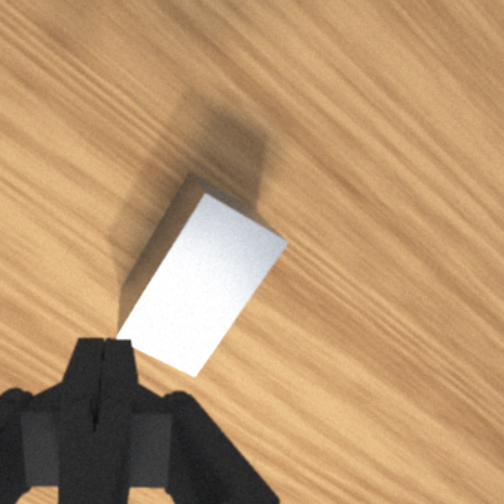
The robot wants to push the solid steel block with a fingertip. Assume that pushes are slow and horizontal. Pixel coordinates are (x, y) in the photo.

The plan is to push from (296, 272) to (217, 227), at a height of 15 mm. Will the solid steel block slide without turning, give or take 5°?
No.
